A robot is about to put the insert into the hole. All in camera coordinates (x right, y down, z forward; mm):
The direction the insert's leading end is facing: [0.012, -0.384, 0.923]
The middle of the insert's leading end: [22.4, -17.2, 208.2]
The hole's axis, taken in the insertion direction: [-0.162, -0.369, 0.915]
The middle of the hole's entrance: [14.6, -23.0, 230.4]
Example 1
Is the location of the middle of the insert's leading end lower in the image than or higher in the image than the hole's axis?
higher
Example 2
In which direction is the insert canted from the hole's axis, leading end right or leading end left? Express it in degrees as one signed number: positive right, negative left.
+10
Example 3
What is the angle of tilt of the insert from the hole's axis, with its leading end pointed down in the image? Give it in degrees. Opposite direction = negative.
-1
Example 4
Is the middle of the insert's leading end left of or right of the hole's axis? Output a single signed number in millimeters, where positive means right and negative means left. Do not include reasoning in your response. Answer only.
+4
